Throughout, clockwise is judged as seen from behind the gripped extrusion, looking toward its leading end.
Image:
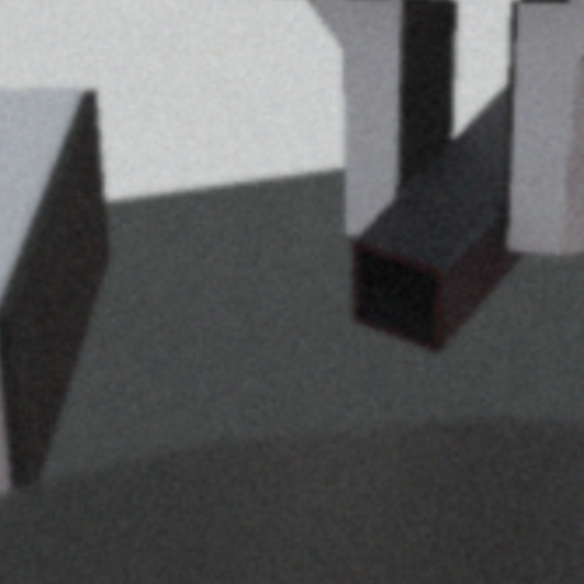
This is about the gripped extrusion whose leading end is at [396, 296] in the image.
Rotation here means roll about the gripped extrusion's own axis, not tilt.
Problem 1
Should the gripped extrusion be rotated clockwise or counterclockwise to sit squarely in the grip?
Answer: Clockwise
